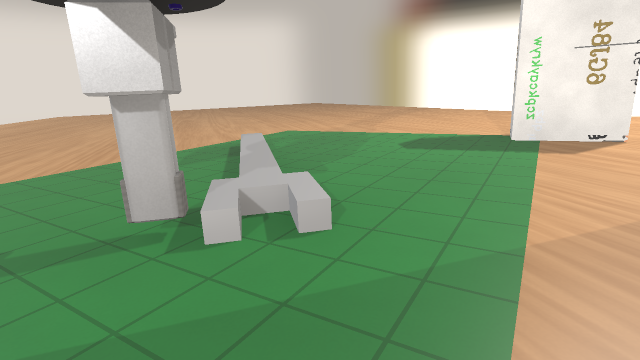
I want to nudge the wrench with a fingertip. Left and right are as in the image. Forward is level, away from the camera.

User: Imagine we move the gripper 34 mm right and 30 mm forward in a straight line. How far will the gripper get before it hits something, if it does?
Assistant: About 9 mm
